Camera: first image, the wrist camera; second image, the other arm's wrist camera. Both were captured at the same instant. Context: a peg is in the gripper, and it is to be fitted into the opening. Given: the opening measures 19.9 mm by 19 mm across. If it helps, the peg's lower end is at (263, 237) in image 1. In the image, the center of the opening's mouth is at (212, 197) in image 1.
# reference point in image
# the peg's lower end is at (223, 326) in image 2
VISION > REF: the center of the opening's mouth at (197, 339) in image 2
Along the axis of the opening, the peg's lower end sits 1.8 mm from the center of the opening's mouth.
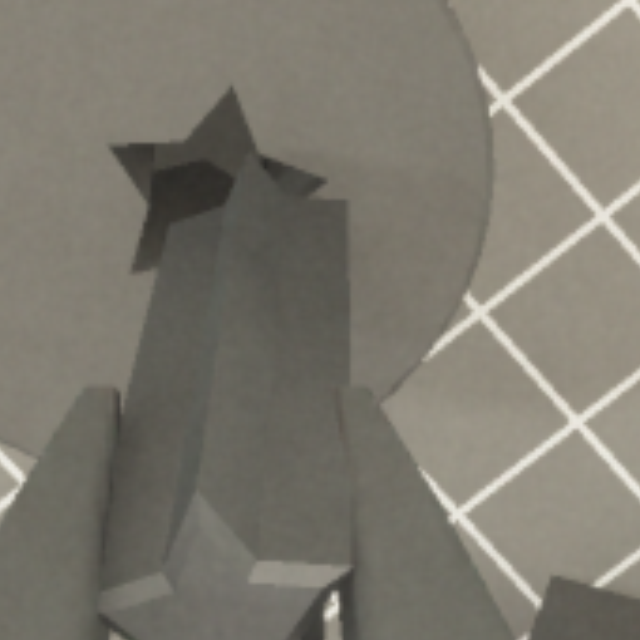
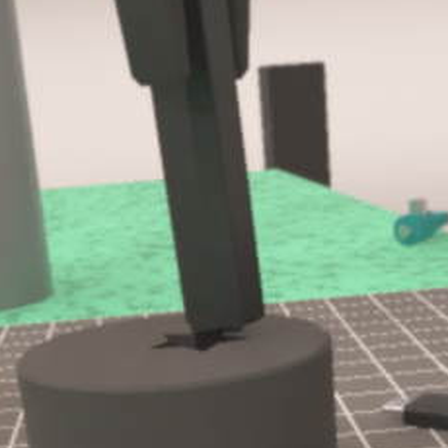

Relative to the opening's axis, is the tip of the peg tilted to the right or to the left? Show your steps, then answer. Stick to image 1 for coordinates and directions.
Tip at (263, 237)
50 mm back along its center line: (237, 469)
If it were straight, that would be at (275, 488)
The difference has a component of 38.2 px to the left
At about 15.11 px/mm, that's 38.2 / 15.11 = 2.5 mm
Its rear end leans asin(2.5 / 50) = 3° that way, so its tip points to the right
Answer: Right

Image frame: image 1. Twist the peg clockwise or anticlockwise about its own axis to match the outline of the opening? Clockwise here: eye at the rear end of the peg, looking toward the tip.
Clockwise

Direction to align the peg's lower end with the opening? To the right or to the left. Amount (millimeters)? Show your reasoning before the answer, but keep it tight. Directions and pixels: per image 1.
Tip at (263, 237), opening at (212, 197)
Gap along the axis ≈ 1.8 mm
Pushed straight in, it lands at (262, 230)
Its miss has a component of 49.6 px to the right
Scale that way ≈ 11.23 px/mm
Offset = 49.6 / 11.23 = 4.4 mm
Answer: Left, 4.4 mm

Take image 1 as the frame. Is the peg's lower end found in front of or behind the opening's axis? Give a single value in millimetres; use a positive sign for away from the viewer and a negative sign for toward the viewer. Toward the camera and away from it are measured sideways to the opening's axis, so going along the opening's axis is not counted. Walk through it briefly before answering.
Image 1: tip at (263, 237), opening at (212, 197)
Image 2: tip at (223, 326), opening at (197, 339)
Let g be the gap along the axis, d the offset away from image 1's camera, and s the offset to the right in image 1
s ≈ 4.4 mm
In image 1 it looks 3.5 mm out along the axis: 0.31 g + 0.95 d - 0.03 s = 3.5
In image 2 it looks 2.1 mm out along the axis: 0.98 g - 0.14 d + 0.17 s = 2.1
Solving: g = 1.8 mm, d = 3.2 mm
Answer: 3.2

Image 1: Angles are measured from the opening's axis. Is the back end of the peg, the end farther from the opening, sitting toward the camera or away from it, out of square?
Toward the camera

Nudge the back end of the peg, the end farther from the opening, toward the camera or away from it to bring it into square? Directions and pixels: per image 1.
Away from it
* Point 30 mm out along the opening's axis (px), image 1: (210, 322)
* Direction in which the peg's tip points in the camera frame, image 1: [0.05, -0.22, 0.97]
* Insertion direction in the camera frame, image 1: [0.00, -0.24, 0.97]
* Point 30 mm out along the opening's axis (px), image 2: (182, 178)
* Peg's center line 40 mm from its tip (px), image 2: (193, 108)
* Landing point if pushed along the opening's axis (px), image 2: (224, 335)
